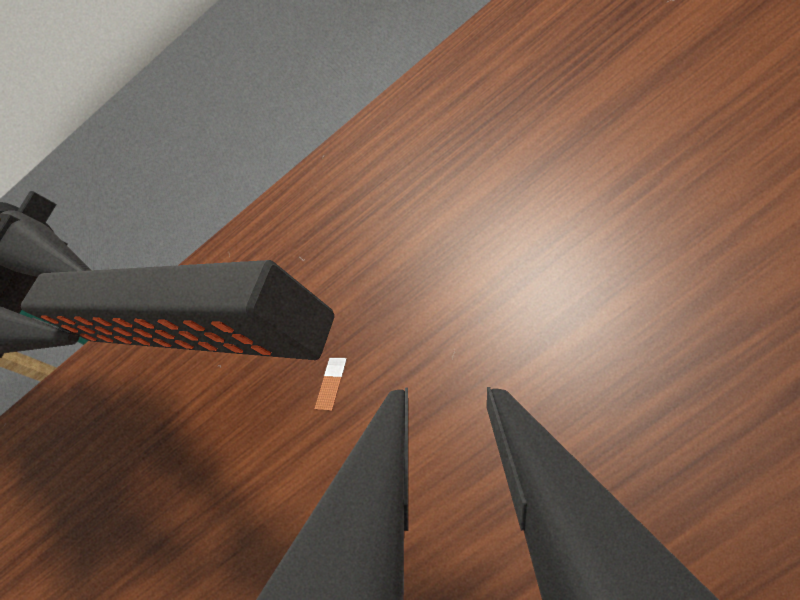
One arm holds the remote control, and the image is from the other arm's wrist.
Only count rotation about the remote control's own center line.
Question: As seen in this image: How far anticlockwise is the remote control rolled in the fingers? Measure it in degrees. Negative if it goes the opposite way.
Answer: -4.4
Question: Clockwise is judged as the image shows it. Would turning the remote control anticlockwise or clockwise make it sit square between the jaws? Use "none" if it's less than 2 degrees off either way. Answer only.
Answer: Anticlockwise
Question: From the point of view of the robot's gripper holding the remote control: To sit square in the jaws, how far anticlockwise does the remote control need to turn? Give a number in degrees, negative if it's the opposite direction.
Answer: -4.4
